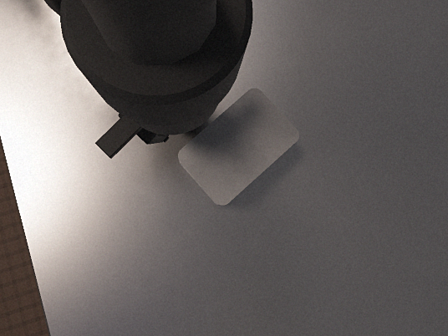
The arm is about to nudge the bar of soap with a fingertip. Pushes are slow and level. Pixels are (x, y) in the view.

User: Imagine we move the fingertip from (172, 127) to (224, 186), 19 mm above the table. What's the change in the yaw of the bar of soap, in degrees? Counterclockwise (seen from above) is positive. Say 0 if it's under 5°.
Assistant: 52
